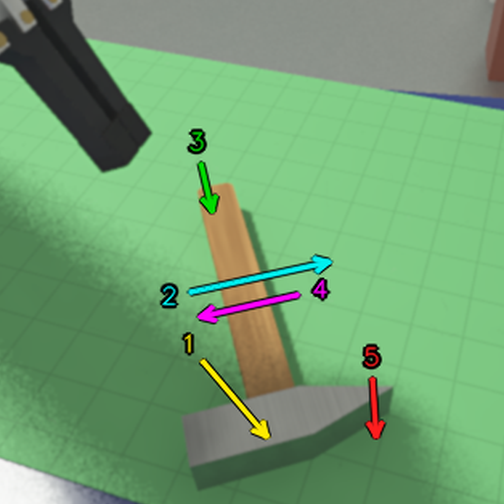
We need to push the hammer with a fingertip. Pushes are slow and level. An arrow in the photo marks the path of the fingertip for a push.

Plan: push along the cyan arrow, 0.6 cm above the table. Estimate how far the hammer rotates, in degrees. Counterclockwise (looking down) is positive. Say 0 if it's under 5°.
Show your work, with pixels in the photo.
The push goes from (190, 292) to (328, 262).
In the photo, it goes mostly right.
The center of mass is at (270, 414). Projected to the push's height, it's at (270, 421).
The push's line passes above the center of mass.
Pushing right, above the center of mass, turns it clockwise.
Answer: -37
